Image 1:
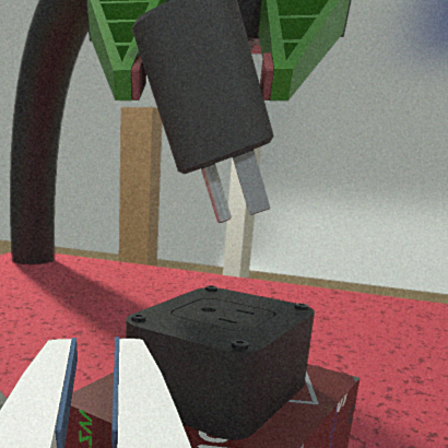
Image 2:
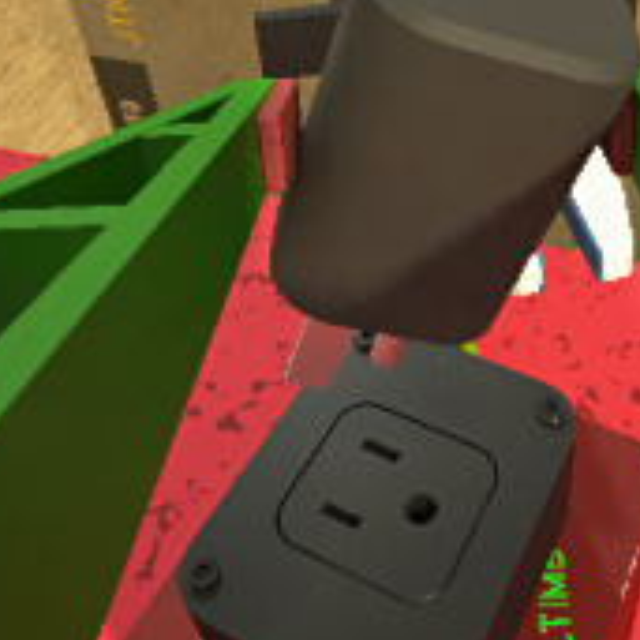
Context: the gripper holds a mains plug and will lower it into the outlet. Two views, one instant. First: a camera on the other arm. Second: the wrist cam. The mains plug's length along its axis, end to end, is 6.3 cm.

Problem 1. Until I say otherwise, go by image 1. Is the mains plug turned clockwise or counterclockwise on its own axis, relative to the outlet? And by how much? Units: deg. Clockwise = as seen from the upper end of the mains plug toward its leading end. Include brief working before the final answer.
Across its leading end, its midline runs from (217,223) to (268,206)
Matched to the outlet, that would run from (220,220) to (266,209)
So it's rolled about 28° counterclockwise
So: counterclockwise, 28°

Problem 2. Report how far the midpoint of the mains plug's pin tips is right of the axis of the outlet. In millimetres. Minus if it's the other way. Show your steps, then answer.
Leading end at (242,214), outlet at (223,313)
Gap along the axis ≈ 34.4 mm
Pushed straight in, it lands at (233,316)
Its miss has a component of 10.8 px right
Scale that way ≈ 2.96 px/mm
Offset = 10.8 / 2.96 = 3.6 mm
So: +3.6

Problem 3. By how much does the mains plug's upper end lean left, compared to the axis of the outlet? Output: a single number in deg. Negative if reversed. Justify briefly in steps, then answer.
Leading end at (242,214)
50 mm back along its center line: (194,53)
If it were straight, that would be at (258,40)
The difference has a component of 62.6 px left
At about 3.47 px/mm, that's 62.6 / 3.47 = 18.0 mm
Its upper end leans asin(18.0 / 50) = 21° that way, so its leading end points right
So: +21

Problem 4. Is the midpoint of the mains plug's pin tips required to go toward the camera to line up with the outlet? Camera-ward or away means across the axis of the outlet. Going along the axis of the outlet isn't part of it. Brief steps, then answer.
Image 1: leading end at (242,214), outlet at (223,313)
Image 2: leading end at (346,350), outlet at (388,494)
Let g be the gap along the axis, d the offset away from image 1's camera, and s the offset to the right in image 1
s ≈ 3.7 mm
In image 1 it looks 31.8 mm out along the axis: 0.95 g + 0.3 d = 31.8
In image 2 it looks 19.9 mm out along the axis: 0.49 g - 0.86 d + 0.17 s = 19.9
Solving: g = 34.4 mm, d = -2.8 mm
So: no
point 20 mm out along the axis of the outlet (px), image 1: (227,256)
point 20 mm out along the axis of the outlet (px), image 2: (378,425)
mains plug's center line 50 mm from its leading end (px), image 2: (466,82)
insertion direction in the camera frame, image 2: [0.02, 0.75, 0.66]
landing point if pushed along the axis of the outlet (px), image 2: (367,477)

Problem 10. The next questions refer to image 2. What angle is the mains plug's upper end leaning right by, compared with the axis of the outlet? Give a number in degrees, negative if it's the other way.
+21

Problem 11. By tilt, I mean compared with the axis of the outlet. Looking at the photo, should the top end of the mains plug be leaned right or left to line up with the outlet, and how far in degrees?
Left, 21°

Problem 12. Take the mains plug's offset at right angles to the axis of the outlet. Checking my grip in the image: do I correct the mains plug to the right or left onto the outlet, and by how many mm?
Right, 3.0 mm

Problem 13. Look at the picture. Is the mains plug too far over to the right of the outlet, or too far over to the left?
left
